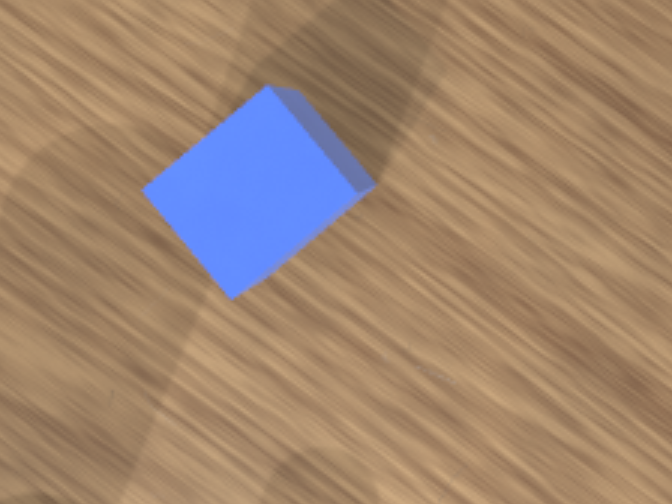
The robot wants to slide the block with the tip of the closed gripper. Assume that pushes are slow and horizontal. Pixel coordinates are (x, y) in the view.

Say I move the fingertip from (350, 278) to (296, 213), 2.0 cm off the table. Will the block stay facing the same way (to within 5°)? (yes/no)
yes
